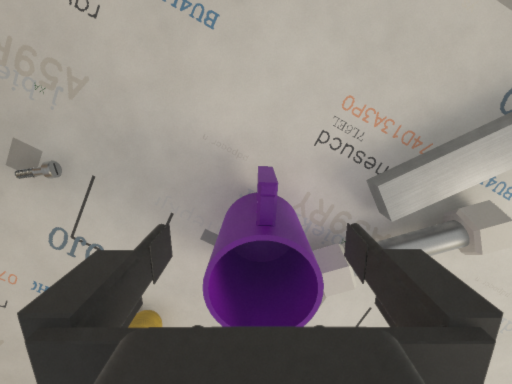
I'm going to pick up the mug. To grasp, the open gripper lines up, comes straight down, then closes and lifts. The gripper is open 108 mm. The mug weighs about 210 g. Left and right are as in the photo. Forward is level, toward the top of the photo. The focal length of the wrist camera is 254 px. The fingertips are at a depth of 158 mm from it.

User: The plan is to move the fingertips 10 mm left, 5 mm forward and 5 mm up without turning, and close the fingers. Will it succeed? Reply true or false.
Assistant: false

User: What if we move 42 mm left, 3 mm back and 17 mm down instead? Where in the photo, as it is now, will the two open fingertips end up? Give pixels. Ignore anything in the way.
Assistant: (119, 232) and (275, 232)

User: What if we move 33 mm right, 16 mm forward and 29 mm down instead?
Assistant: (228, 202) and (380, 201)

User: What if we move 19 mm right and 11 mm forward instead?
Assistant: (200, 223) and (377, 222)

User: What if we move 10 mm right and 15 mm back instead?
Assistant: (188, 261) and (359, 260)
